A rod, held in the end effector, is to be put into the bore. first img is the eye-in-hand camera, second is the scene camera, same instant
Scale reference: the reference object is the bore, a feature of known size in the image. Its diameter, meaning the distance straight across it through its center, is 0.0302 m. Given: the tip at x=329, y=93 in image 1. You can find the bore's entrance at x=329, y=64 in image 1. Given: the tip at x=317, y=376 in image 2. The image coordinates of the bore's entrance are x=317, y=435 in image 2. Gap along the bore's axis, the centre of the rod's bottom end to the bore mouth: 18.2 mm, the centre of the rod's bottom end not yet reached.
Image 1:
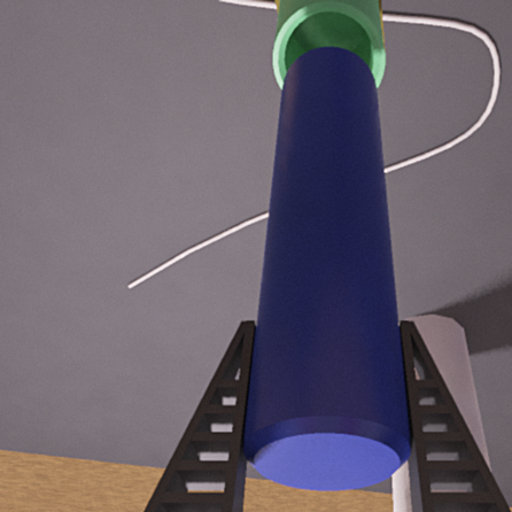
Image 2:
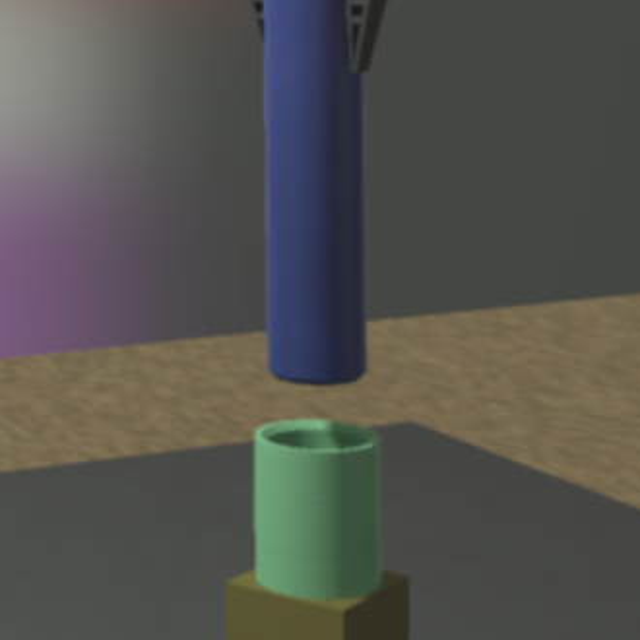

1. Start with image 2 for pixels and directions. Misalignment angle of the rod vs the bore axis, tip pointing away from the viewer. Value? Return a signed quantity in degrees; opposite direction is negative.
0

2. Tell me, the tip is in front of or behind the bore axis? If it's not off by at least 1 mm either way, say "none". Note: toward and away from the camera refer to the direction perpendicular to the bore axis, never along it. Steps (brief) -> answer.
Image 2: tip at x=317, y=376, bore at x=317, y=435
Image 1: tip at x=329, y=93, bore at x=329, y=64
Let g be the gap along the axis, d the offset away from image 2's camera, and s the offset to the right in image 2
s ≈ 0.0 mm
In image 2 it looks 17.6 mm out along the axis: 0.97 g + 0.25 d = 17.6
In image 1 it looks 8.0 mm out along the axis: 0.44 g - 0.69 d - 0.57 s = 8.0
Solving: g = 18.1 mm, d = 0.0 mm
Answer: none
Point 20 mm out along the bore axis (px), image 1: x=329, y=96
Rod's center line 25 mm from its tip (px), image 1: x=329, y=139
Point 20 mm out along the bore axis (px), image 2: x=316, y=370
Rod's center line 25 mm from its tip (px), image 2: x=316, y=294
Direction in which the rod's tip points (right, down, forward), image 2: [0.01, 1.00, 0.03]
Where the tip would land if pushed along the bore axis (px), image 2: x=317, y=435
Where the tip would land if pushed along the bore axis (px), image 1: x=329, y=64

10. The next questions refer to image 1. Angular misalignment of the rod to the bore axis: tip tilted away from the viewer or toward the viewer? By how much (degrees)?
0 degrees

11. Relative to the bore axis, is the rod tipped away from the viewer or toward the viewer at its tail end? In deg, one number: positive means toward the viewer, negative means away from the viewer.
0
